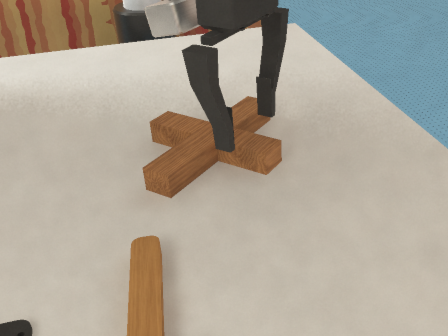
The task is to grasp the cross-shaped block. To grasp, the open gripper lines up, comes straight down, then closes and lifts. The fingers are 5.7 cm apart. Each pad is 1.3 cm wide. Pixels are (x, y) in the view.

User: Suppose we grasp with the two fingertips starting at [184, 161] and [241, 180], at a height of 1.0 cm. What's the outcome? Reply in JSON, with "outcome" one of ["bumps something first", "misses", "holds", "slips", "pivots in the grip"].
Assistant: {"outcome": "bumps something first"}
